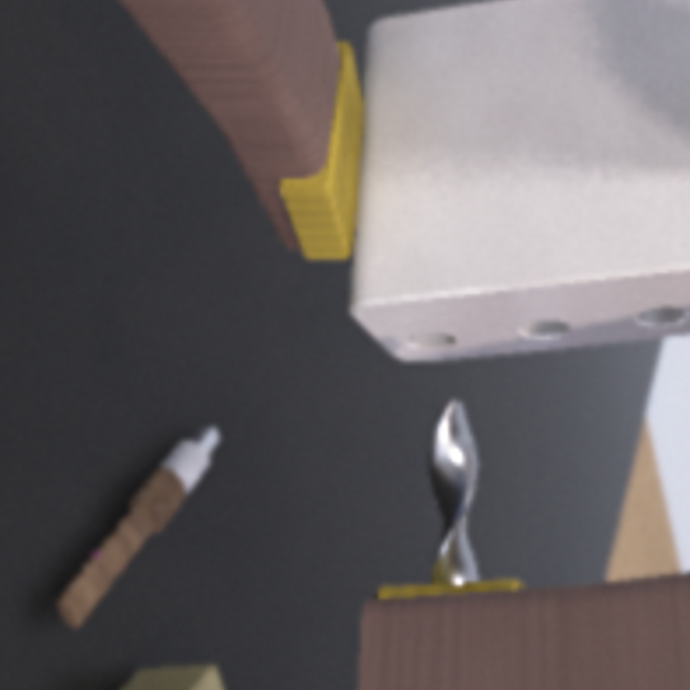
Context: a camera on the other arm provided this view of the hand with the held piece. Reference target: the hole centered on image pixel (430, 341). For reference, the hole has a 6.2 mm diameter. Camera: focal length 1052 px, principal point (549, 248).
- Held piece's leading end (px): (452, 405)
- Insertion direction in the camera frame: [-0.03, -0.90, 0.44]
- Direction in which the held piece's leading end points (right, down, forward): [-0.04, -0.96, 0.29]
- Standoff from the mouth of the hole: 12.3 mm
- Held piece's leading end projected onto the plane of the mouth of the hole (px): (453, 309)
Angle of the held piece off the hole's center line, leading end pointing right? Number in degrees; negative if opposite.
-2
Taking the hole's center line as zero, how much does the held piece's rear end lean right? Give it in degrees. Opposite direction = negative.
+2
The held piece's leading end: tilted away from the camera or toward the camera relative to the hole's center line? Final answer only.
Toward
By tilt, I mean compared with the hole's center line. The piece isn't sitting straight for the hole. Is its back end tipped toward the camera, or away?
Away
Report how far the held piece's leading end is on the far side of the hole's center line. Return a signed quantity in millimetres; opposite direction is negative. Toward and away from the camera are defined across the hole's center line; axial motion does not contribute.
-11.2
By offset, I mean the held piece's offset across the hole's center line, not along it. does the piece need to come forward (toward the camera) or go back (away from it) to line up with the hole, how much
back, 11.2 mm
